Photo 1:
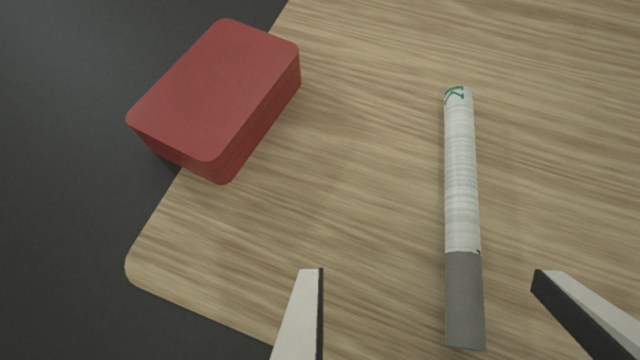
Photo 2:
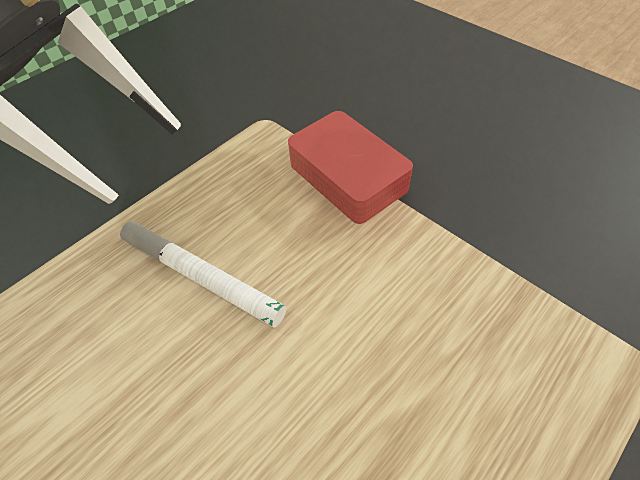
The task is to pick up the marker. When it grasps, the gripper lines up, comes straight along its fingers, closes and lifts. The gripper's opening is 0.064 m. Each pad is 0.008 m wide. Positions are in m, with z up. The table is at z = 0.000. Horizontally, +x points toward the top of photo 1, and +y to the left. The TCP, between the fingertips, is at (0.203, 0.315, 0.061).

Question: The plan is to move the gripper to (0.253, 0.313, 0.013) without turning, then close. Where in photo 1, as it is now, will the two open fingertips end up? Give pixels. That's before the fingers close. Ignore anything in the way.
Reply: (326, 193) and (452, 194)

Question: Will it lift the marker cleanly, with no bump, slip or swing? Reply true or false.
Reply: false
